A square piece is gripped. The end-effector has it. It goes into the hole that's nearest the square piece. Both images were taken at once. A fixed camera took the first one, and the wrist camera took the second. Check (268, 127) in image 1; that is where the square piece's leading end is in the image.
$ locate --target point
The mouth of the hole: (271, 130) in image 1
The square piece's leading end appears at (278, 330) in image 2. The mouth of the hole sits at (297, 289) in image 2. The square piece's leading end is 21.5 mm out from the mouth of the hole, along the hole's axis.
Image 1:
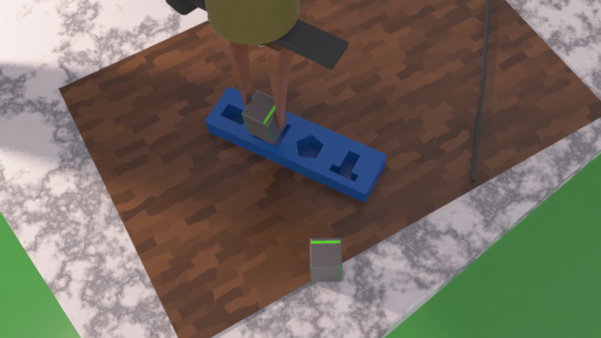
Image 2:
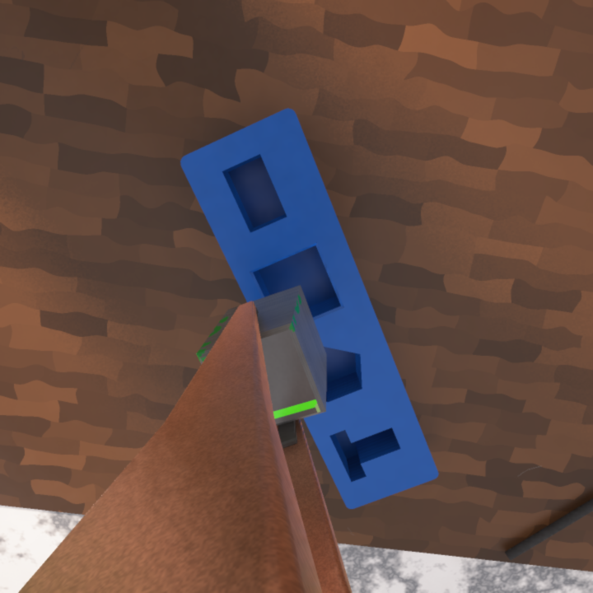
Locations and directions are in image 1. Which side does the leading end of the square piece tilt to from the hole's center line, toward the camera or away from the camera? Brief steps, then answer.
If it were straight, the square piece would be seen about 31° from end-on
It's seen about 28° from end-on
Its rear end leans 31 - 28 = 3° toward the camera, so its leading end points away from the camera
So: away
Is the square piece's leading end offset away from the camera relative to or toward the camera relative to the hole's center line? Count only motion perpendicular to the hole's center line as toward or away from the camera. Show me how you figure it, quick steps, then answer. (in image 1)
Image 1: leading end at (268, 127), hole at (271, 130)
Image 2: leading end at (278, 330), hole at (297, 289)
Let g be the gap along the axis, d the offset away from image 1's camera, and s the offset to the right in image 1
s ≈ -2.0 mm
In image 1 it looks 2.6 mm out along the axis: 0.51 g + 0.86 d = 2.6
In image 2 it looks 12.2 mm out along the axis: 0.26 g - 0.79 d + 0.56 s = 12.2
Solving: g = 21.6 mm, d = -9.8 mm
So: toward
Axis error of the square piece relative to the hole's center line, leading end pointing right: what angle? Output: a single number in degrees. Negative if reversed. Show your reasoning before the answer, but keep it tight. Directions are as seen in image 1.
Leading end at (268, 127)
30 mm back along its center line: (263, 110)
If it were straight, that would be at (265, 107)
The difference has a component of 2.8 px left
At about 1.29 px/mm, that's 2.8 / 1.29 = 2.2 mm
Its rear end leans asin(2.2 / 30) = 4° that way, so its leading end points right
So: 4
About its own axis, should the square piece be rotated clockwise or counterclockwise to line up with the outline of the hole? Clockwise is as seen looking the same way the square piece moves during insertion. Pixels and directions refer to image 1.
counterclockwise
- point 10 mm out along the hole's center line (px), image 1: (270, 124)
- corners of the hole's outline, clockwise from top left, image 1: (266, 114), (290, 124), (277, 147), (252, 135)
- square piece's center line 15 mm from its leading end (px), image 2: (271, 350)
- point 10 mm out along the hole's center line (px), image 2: (298, 297)
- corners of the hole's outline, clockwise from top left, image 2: (252, 272), (315, 245), (341, 306), (280, 331)
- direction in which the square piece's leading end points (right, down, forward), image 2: [0.07, -0.29, 0.95]
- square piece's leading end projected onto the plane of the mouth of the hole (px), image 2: (279, 309)
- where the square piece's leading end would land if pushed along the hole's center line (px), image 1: (270, 140)
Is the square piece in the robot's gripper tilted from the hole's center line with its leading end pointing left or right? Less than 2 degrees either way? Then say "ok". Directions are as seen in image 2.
right
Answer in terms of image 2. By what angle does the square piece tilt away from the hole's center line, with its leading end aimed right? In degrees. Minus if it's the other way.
5
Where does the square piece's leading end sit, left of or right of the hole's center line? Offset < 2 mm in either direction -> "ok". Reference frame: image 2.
left
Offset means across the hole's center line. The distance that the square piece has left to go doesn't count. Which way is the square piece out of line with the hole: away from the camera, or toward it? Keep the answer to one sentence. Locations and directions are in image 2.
It is out of line away from the camera.
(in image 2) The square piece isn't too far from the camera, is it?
Yes, it is.
